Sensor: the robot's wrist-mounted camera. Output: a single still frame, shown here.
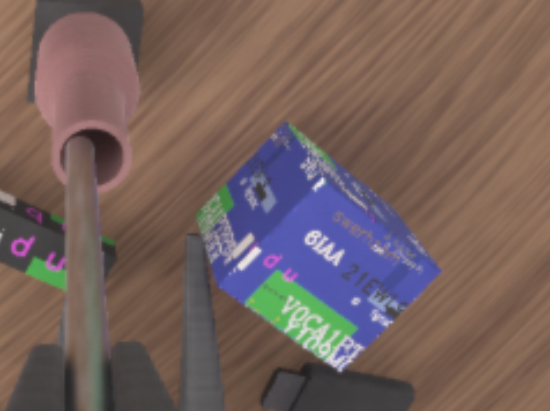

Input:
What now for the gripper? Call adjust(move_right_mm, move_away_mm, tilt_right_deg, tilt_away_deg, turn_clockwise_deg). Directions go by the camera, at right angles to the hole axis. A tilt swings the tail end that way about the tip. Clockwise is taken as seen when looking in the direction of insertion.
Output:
adjust(2.1, 1.9, 0, 0, 0)
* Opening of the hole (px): (91, 157)
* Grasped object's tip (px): (79, 149)
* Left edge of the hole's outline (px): (59, 159)
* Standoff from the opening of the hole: 0.2 mm
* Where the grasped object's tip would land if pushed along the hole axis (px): (79, 149)
